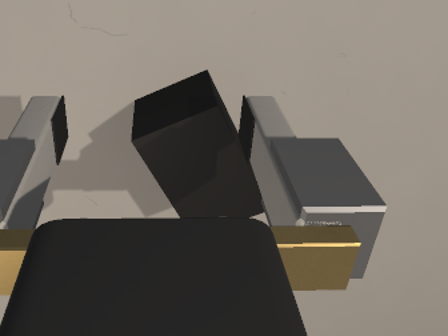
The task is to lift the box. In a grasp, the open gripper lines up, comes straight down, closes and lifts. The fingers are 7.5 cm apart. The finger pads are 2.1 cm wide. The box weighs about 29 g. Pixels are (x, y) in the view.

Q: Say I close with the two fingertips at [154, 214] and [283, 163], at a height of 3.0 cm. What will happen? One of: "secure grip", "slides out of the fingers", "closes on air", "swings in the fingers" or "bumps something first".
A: secure grip
